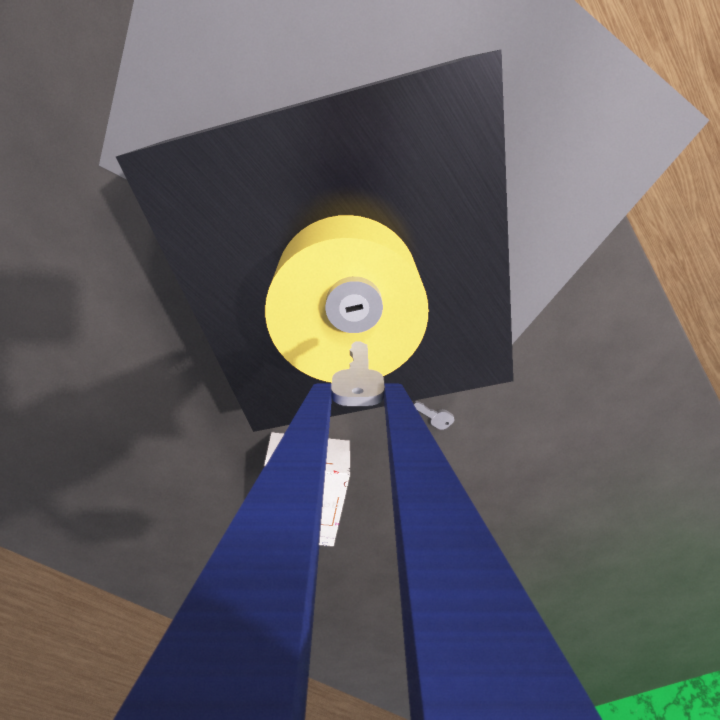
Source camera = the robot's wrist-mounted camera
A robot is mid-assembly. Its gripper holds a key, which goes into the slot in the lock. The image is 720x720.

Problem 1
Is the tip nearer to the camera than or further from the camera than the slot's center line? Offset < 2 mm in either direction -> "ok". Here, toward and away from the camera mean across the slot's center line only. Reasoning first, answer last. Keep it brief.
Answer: Tip at [357, 344], slot at [354, 308]
Gap along the axis ≈ 26.2 mm
Pushed straight in, it lands at [356, 316]
Its miss has a component of 8.0 px further from the camera
Scale that way ≈ 1.88 px/mm
Offset = 8.0 / 1.88 = 4.3 mm
Final answer: Further
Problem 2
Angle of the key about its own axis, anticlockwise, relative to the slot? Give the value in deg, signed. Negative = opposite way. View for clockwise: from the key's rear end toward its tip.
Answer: -13
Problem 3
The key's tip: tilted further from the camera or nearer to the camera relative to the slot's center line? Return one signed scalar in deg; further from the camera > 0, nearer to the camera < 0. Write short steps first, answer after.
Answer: If it were straight, the key would be seen about 31° from end-on
It's seen about 27° from end-on
Its rear end leans 31 - 27 = 4° nearer to the camera, so its tip points further from the camera
Final answer: 4
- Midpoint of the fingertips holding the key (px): [357, 389]
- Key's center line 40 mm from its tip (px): [357, 397]
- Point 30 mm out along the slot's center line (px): [355, 340]
